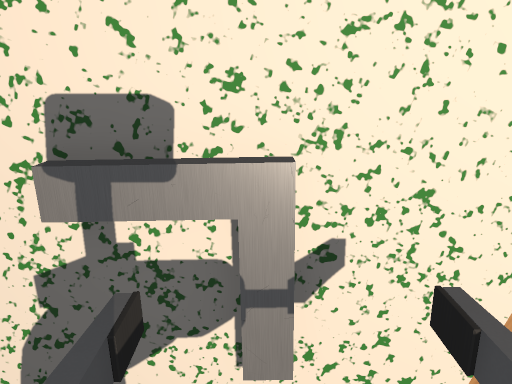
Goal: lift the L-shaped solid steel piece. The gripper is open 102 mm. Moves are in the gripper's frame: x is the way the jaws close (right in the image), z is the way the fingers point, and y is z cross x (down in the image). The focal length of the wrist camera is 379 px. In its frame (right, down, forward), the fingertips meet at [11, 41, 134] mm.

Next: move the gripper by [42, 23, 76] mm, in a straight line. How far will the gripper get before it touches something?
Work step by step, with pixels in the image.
Path of the gripper's tip: [286, 307] to [350, 265]
Height above the table: 74 mm to -2 mm
After 71 mm, a finger hits the L-shaped solid steel piece at [240, 286].
Answer: About 71 mm

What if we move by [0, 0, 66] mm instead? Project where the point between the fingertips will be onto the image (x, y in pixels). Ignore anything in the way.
[276, 235]

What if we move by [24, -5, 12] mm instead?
[347, 276]

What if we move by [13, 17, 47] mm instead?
[306, 281]
